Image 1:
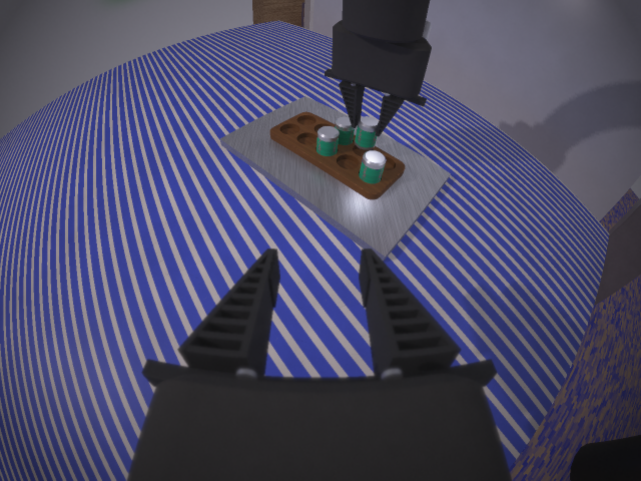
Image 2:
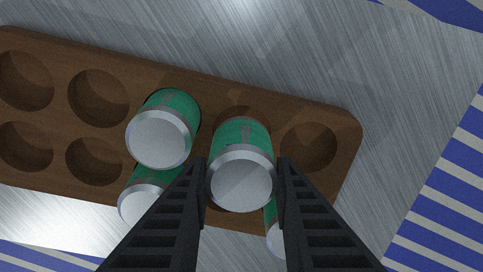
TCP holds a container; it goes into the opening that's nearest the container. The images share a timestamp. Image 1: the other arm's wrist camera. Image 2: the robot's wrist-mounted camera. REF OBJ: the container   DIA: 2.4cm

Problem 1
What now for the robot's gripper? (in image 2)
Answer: It's lined up and straight, so slide it straight in.
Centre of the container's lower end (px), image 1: [364, 145]
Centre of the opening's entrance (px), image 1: [363, 150]
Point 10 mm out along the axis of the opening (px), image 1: [364, 143]
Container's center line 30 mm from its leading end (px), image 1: [368, 124]
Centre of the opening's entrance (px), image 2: [241, 133]
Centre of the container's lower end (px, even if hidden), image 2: [241, 141]
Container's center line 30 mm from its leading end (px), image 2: [241, 179]
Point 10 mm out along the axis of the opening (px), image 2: [241, 142]
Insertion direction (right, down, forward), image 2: [0.00, -0.41, 0.91]
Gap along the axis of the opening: 8 mm
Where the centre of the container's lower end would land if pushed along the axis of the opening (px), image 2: [241, 133]
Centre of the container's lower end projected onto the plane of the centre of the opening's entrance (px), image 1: [363, 150]
